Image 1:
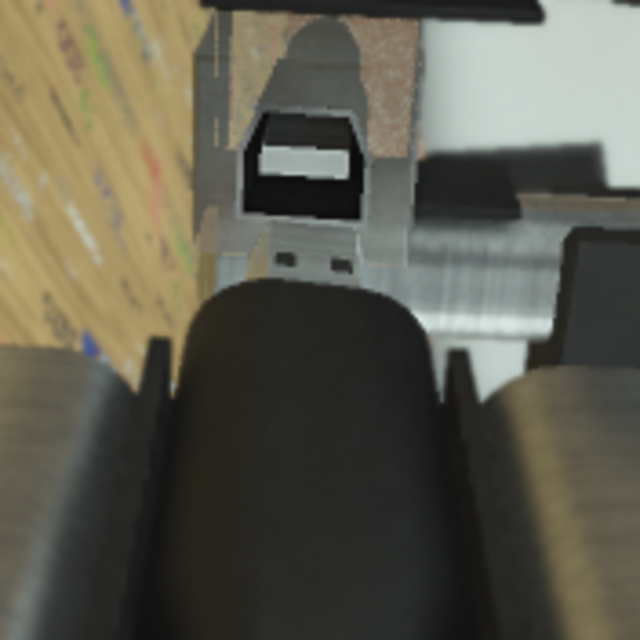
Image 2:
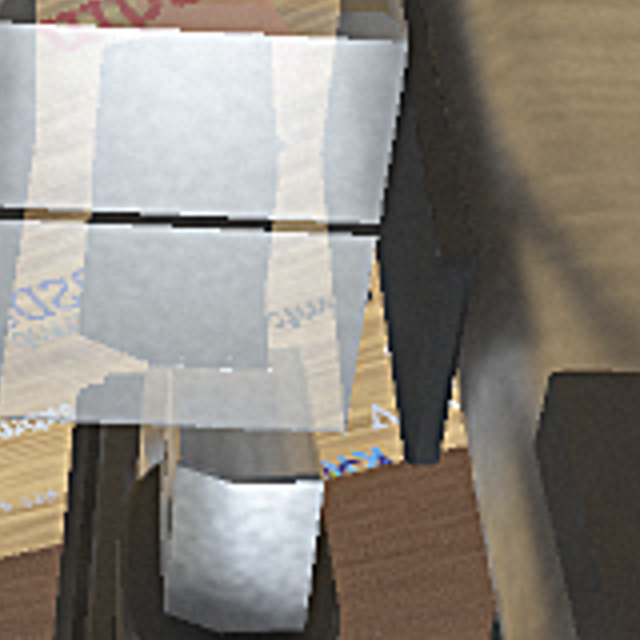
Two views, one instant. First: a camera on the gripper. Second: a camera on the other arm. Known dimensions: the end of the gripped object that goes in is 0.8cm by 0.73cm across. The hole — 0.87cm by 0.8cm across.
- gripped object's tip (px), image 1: (306, 271)
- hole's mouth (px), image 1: (303, 166)
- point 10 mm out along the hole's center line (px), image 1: (292, 226)
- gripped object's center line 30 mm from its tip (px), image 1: (304, 573)
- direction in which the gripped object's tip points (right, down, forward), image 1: [-0.01, -0.42, 0.91]
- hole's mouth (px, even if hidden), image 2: (174, 277)
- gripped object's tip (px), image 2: (243, 409)
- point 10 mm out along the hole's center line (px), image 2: (165, 406)
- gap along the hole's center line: 8.6 mm
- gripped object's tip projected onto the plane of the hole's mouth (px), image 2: (255, 298)
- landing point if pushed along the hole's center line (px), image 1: (314, 217)
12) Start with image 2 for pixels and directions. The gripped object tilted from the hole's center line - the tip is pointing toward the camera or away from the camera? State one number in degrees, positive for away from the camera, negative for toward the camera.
+4
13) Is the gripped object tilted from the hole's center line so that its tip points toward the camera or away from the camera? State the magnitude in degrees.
away, 4°
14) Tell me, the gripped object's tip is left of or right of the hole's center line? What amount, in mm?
right, 4.0 mm
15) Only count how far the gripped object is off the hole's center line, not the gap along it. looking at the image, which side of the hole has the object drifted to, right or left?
right
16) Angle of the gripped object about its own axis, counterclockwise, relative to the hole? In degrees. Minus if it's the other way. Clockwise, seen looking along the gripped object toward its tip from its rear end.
-5
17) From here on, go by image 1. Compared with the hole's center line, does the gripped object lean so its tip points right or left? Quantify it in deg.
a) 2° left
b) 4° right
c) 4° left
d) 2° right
c
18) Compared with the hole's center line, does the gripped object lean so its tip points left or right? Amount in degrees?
left, 4°
